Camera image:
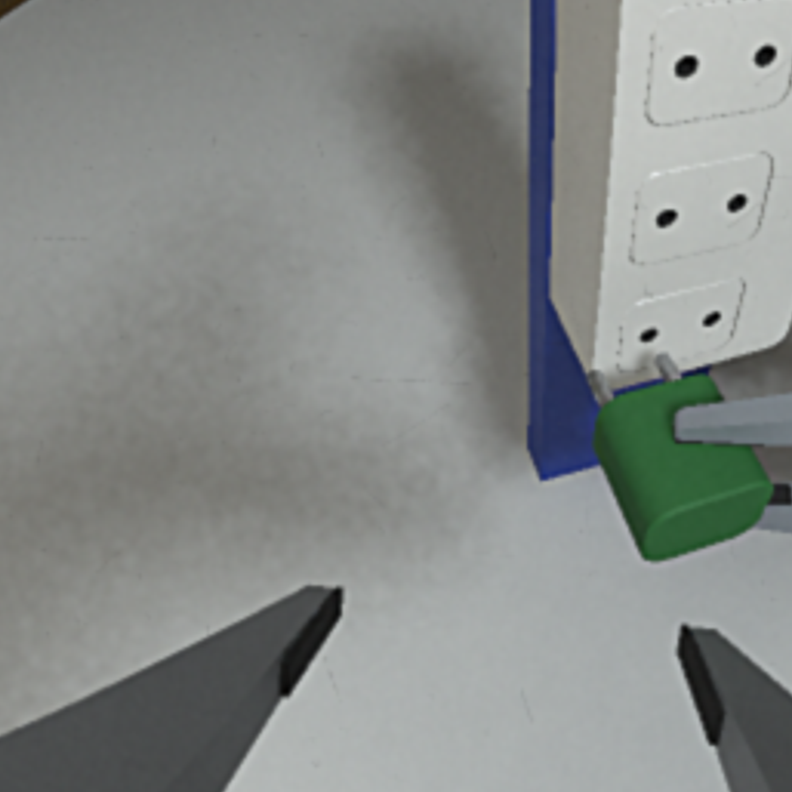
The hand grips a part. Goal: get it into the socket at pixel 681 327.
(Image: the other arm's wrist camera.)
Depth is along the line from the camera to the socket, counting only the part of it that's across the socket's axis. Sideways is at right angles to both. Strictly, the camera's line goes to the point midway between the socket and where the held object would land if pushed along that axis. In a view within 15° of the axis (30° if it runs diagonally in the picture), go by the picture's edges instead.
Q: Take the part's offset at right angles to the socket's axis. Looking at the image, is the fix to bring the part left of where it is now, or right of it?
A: The fix is to bring it right.
